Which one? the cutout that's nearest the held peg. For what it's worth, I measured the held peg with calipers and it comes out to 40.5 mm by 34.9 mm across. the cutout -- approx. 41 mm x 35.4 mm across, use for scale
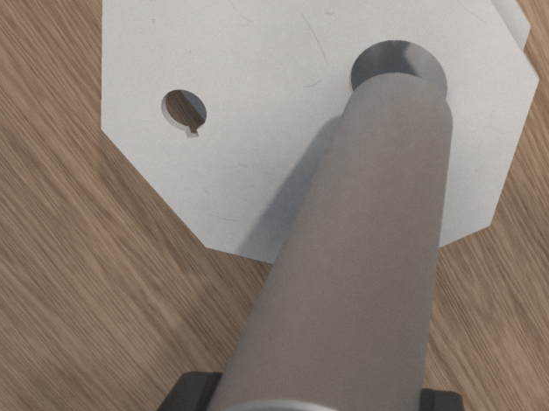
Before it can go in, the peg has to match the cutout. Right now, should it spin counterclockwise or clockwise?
counterclockwise

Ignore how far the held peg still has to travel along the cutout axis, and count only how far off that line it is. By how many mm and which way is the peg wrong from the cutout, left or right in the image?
3.6 mm right

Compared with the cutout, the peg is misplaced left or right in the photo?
Right
